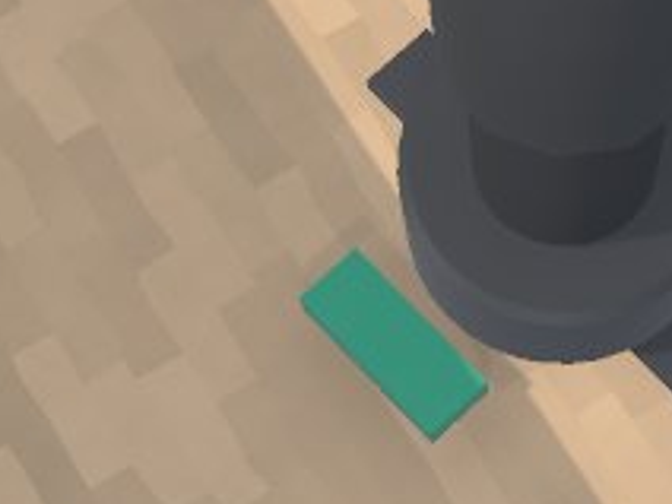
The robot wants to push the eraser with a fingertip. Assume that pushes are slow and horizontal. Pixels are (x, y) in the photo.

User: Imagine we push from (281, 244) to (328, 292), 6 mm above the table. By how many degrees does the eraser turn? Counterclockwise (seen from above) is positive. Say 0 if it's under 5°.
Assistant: 0
